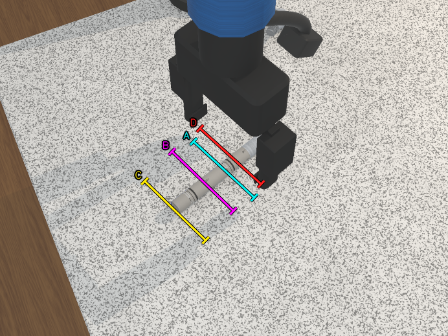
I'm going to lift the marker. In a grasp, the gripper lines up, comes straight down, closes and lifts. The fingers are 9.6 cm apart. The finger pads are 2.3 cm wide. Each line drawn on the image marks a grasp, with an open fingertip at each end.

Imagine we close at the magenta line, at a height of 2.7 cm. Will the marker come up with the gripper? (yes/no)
no
